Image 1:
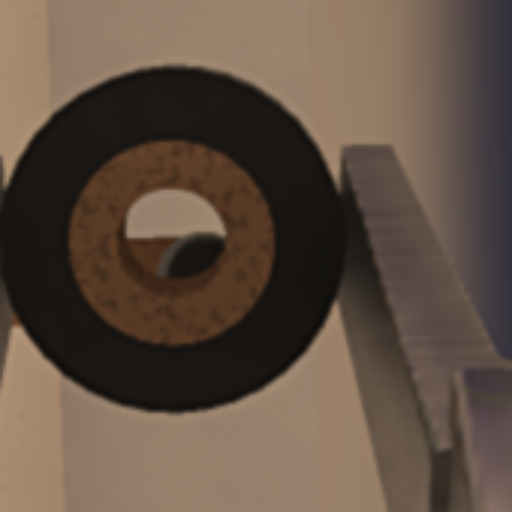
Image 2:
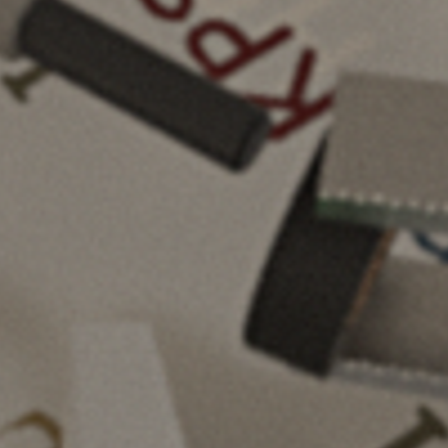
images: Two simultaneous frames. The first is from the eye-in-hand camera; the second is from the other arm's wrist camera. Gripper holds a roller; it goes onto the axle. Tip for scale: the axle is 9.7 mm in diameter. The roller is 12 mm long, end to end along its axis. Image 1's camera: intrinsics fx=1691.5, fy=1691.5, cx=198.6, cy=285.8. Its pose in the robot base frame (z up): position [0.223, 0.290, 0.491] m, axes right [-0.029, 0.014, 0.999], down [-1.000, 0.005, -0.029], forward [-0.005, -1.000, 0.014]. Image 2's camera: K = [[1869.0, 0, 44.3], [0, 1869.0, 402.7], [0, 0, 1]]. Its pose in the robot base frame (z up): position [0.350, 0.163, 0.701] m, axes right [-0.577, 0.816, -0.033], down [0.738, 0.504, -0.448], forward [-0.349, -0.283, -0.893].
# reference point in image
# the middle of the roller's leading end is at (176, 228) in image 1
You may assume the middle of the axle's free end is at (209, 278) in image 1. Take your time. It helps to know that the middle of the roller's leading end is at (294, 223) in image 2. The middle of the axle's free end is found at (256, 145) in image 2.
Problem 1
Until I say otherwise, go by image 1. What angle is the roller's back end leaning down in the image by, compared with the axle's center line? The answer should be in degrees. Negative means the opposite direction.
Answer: 8.9
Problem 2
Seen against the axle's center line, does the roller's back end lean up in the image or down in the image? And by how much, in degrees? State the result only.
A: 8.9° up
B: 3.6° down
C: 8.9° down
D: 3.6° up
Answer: C
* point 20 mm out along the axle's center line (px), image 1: (213, 279)
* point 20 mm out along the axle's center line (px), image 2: (387, 217)
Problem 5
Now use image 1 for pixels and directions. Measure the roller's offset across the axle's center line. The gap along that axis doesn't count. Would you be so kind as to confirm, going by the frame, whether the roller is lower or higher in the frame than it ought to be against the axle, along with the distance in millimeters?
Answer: Higher, 5 mm
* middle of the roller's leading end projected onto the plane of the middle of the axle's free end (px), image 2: (232, 189)
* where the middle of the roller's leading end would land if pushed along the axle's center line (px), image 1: (176, 231)
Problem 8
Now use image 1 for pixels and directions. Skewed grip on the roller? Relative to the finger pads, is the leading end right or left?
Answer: right
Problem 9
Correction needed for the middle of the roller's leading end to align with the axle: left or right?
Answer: right
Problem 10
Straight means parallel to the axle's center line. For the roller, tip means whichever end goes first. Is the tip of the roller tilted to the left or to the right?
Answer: The tip is tilted to the right.
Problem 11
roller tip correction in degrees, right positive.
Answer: -2.6
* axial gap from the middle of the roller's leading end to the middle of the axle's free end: 10 mm
